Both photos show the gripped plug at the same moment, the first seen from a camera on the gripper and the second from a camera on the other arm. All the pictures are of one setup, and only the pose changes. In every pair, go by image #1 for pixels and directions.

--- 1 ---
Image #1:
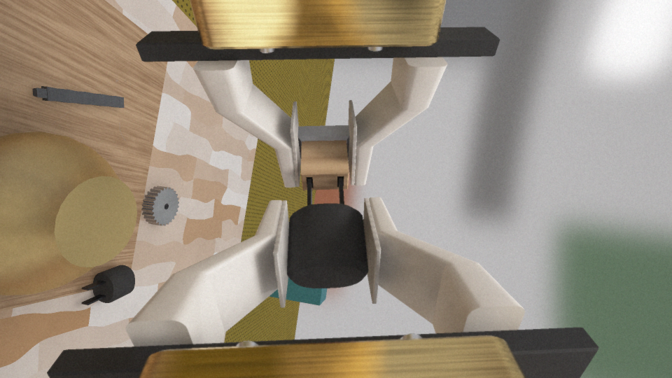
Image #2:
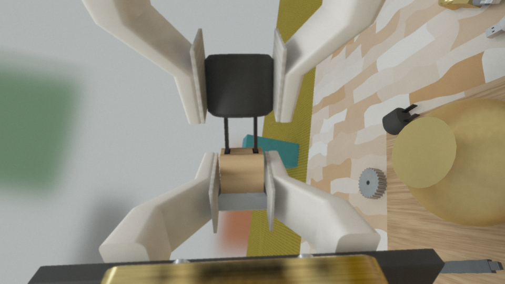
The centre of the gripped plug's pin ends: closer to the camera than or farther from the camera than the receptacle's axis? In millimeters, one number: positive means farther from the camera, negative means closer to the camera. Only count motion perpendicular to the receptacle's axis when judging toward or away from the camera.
0.0
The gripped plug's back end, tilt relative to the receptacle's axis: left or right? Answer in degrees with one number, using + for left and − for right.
0
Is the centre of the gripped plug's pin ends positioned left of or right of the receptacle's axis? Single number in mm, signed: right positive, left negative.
0.0
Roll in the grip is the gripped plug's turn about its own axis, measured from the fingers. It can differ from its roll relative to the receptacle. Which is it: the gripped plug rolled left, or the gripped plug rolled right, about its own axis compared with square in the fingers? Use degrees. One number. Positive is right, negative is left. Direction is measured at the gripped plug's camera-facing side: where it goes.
0
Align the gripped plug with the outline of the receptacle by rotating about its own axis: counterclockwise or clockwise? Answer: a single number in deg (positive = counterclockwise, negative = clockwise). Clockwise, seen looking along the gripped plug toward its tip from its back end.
0
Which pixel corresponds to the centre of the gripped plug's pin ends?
(325, 182)

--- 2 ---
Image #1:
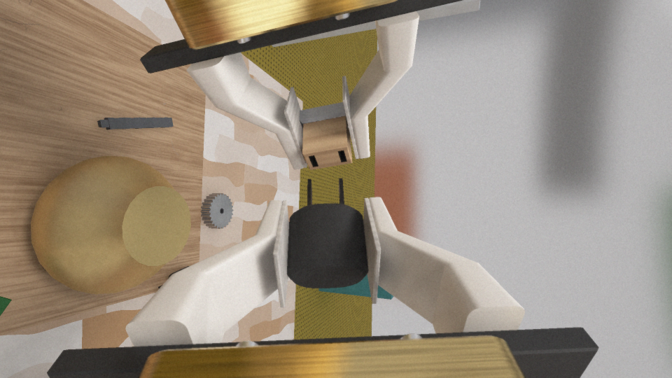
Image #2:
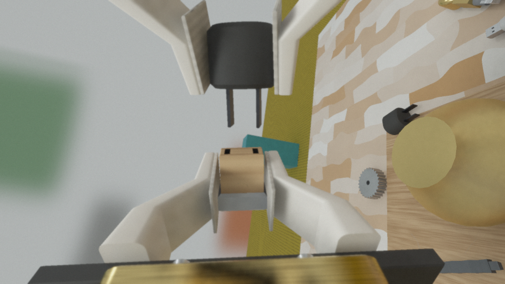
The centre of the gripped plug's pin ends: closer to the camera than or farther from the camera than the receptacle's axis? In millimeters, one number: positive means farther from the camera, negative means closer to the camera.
2.1
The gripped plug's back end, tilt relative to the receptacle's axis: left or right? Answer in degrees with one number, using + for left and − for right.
0
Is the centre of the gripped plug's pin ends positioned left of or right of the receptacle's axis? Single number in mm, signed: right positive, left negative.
-1.4
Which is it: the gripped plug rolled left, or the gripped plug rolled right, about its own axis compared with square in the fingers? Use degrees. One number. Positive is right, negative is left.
0
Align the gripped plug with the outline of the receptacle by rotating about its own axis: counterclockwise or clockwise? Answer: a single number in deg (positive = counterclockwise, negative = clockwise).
13
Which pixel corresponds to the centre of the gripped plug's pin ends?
(325, 182)

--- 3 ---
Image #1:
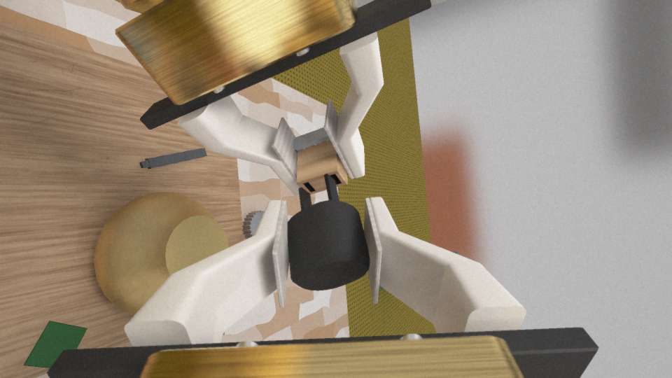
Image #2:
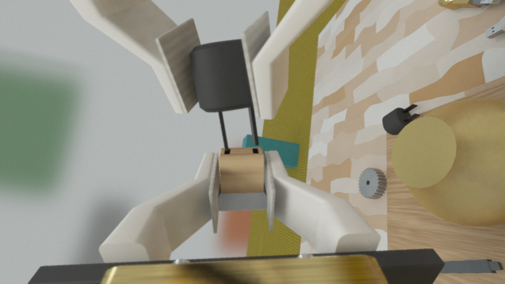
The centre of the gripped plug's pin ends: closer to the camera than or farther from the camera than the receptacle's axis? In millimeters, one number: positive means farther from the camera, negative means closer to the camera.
-5.2
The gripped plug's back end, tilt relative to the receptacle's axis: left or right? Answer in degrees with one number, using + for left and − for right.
-7
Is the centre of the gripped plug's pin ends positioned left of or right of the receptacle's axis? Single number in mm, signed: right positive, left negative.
-2.5
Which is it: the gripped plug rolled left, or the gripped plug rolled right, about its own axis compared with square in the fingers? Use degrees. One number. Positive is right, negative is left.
-32
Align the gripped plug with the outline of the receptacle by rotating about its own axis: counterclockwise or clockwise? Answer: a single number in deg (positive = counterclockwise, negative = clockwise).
-8
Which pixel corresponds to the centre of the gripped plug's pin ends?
(316, 183)

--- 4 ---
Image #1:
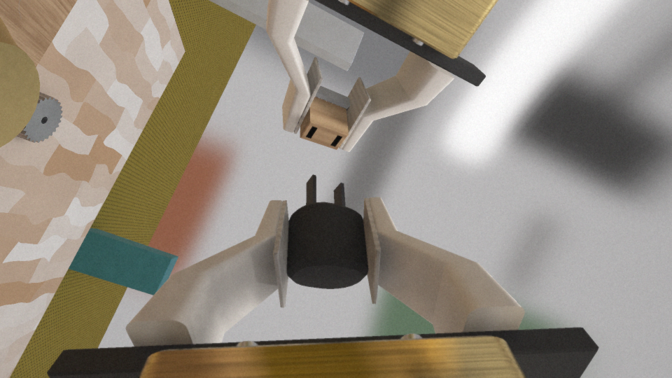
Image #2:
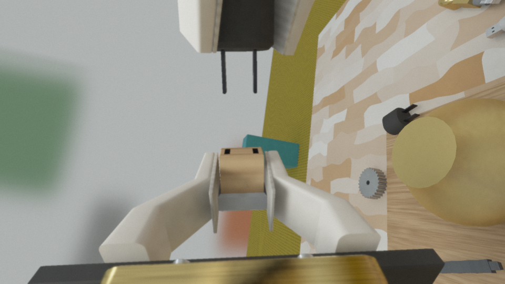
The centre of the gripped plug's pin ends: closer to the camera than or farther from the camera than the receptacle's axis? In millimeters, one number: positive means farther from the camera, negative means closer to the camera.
0.4
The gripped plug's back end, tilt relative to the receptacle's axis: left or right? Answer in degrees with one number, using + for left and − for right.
0
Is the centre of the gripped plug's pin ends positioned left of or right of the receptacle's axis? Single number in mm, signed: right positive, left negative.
-0.2
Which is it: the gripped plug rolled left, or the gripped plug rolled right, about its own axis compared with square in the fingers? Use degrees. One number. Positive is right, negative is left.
28
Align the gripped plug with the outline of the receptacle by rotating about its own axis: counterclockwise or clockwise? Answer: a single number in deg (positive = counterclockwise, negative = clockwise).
0
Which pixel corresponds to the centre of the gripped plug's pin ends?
(325, 182)

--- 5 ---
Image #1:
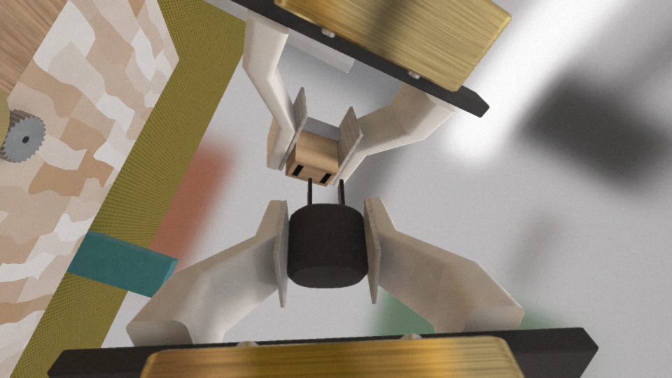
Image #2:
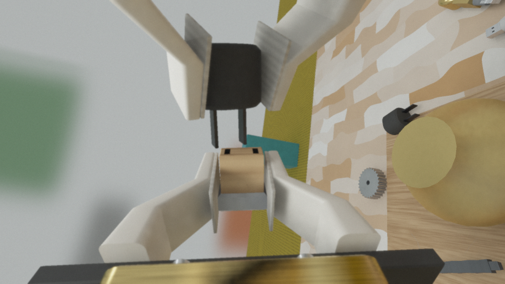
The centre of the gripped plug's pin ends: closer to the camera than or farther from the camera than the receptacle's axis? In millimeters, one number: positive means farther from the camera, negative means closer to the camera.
0.8
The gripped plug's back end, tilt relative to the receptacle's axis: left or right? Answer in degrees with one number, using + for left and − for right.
0
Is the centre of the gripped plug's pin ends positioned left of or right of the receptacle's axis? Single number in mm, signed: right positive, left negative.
5.5
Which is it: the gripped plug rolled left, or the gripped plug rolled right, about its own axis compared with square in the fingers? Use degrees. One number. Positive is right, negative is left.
7
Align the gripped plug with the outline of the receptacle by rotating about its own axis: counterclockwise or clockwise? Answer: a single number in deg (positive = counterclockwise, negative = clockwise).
-20
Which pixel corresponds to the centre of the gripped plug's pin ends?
(325, 182)
